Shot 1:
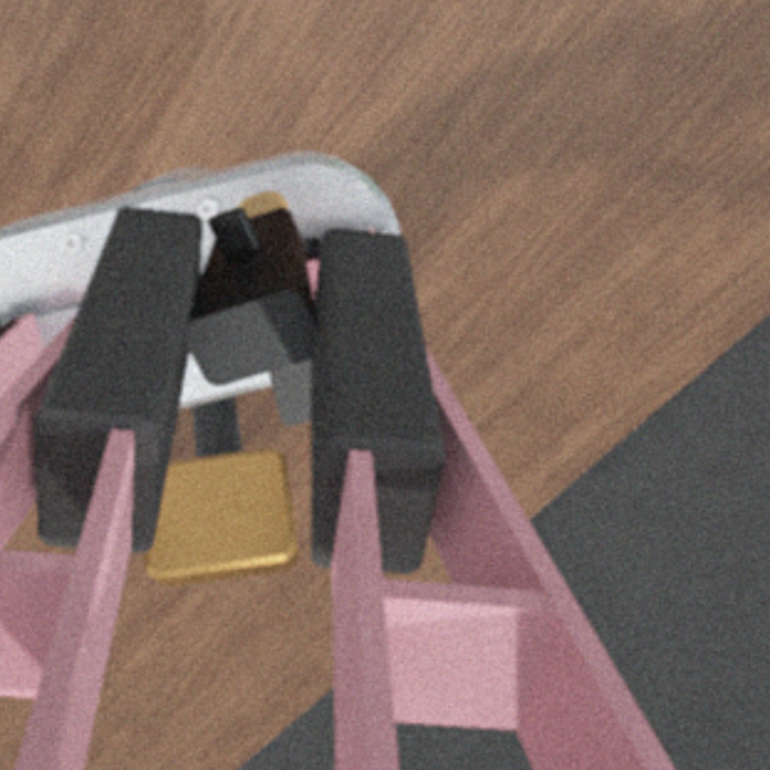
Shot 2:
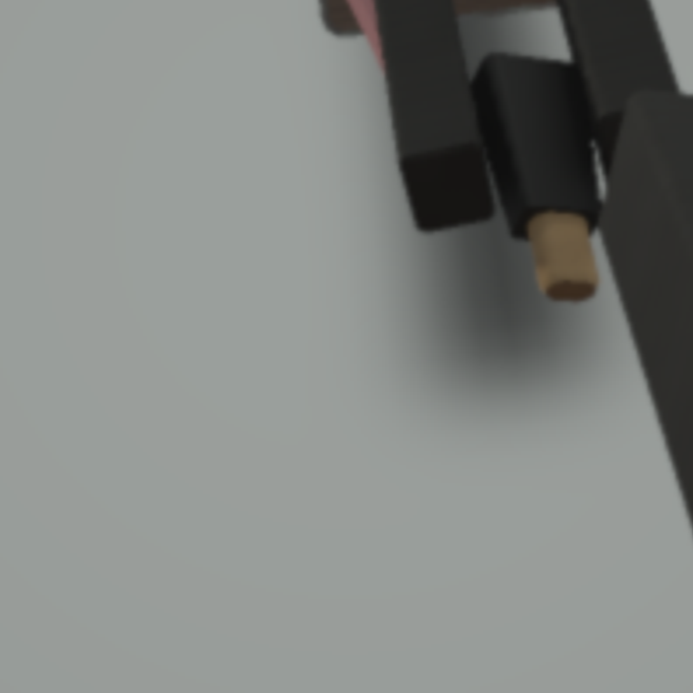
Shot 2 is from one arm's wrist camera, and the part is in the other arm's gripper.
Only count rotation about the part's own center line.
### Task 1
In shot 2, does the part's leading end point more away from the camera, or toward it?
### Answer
toward

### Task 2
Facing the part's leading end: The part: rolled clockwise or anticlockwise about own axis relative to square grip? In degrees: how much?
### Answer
clockwise, 26.6 degrees
